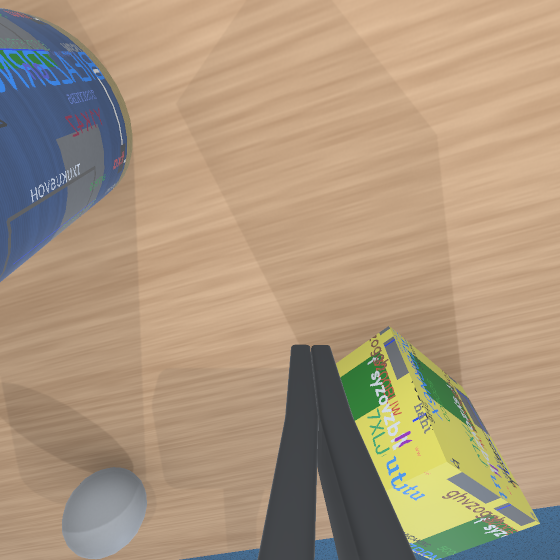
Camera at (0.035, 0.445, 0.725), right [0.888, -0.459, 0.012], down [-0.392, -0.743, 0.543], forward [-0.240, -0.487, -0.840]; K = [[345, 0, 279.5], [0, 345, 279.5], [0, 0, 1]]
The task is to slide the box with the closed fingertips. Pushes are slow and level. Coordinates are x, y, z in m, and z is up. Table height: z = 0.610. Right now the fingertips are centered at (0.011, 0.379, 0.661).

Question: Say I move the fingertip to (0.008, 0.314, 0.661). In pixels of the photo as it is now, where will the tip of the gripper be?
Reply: (377, 483)

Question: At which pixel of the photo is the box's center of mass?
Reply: (410, 439)

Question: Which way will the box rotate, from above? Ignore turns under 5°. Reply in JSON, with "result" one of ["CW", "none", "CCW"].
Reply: {"result": "CCW"}
